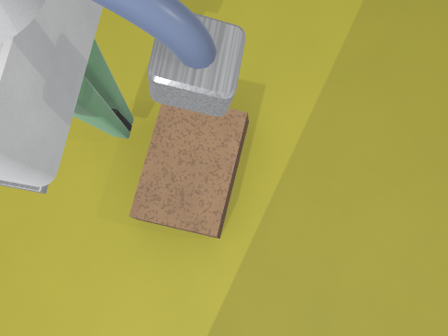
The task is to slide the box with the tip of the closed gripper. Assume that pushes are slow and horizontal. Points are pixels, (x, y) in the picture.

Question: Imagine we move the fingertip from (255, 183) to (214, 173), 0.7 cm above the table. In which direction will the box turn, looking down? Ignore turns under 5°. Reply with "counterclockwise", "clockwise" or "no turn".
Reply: no turn

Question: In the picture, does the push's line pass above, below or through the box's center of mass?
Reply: Through it

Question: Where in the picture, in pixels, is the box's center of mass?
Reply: (192, 166)

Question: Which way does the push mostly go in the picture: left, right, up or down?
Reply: left
